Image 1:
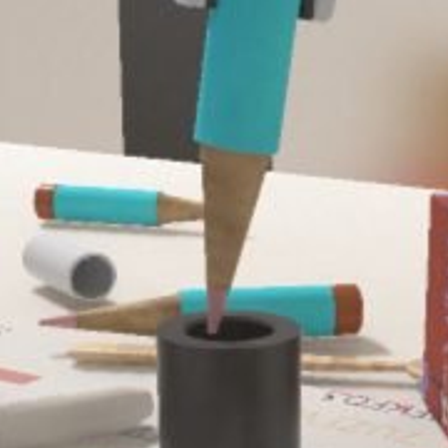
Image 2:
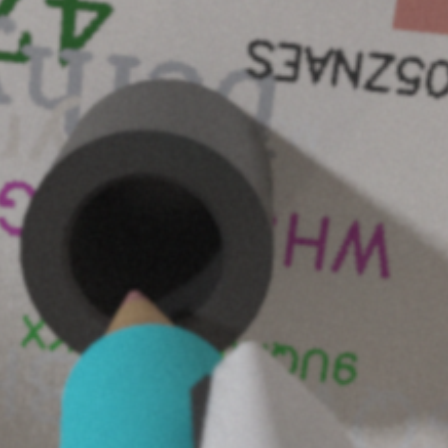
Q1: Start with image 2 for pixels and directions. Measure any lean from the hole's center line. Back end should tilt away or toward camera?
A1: away
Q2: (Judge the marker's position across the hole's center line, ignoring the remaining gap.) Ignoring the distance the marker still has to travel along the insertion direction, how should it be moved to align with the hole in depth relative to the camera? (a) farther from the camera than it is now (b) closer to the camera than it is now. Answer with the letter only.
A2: b
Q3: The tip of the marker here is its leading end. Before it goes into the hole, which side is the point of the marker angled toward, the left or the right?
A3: It's angled toward the left.
